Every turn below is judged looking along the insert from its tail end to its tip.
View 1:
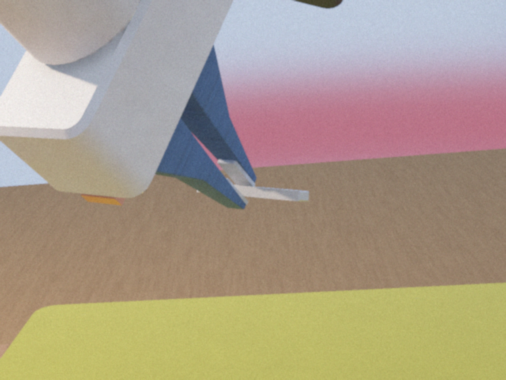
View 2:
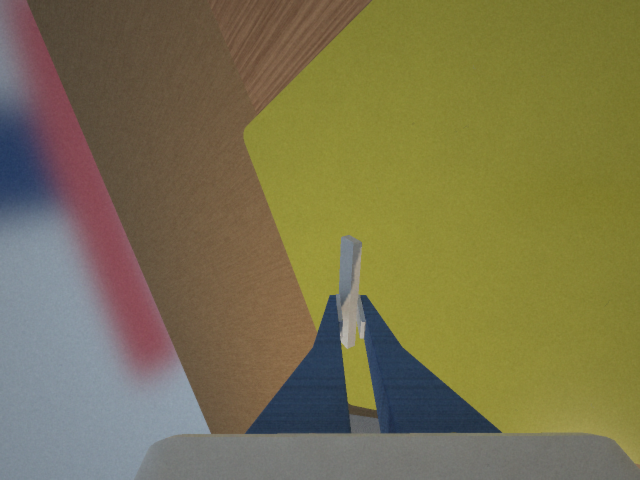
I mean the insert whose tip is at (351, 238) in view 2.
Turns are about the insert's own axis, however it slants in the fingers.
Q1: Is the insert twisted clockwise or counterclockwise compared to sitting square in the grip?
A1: Clockwise

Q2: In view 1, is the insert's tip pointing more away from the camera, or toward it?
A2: Toward

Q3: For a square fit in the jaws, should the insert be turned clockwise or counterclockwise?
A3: Counterclockwise

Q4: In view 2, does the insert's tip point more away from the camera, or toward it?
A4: Toward
